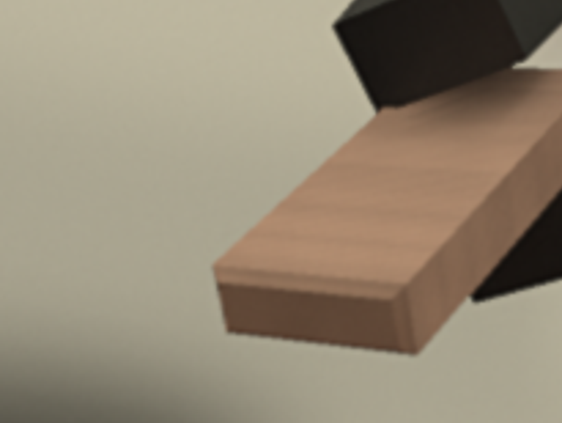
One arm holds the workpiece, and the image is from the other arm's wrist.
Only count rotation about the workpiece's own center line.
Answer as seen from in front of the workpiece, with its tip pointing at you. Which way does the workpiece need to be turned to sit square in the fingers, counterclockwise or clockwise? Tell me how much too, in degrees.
21° counterclockwise
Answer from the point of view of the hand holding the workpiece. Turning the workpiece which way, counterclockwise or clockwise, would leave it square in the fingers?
Clockwise
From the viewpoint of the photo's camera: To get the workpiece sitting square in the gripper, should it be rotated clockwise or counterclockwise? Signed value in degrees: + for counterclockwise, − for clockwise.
21
